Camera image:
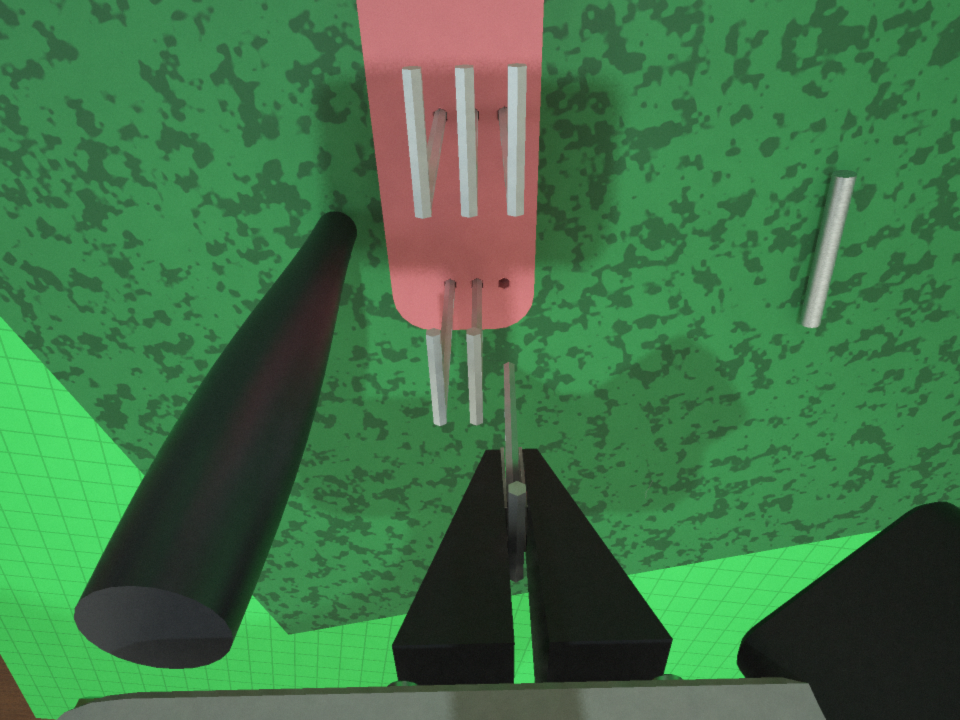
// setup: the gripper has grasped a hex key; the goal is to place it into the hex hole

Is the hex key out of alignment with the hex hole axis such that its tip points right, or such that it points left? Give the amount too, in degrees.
1.2° right

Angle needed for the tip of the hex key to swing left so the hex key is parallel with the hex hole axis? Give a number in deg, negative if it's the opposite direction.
1.2

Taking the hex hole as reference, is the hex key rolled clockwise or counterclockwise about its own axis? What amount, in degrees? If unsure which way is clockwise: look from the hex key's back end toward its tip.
0.0°

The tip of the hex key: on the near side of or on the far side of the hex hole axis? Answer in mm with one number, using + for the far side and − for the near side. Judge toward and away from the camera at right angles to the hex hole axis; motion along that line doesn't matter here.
9.1

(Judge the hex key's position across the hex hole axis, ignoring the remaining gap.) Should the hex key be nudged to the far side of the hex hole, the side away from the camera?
No

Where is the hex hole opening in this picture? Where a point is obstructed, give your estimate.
[504, 283]

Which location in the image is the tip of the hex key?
[508, 366]

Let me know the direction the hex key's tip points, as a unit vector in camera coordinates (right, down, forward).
[0.02, -0.59, 0.81]

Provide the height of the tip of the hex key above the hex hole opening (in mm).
29.3

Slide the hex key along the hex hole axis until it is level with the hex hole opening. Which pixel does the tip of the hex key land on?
[505, 309]

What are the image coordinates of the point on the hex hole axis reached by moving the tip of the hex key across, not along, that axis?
[507, 338]

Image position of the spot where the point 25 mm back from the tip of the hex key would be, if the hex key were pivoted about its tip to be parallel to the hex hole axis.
[513, 429]
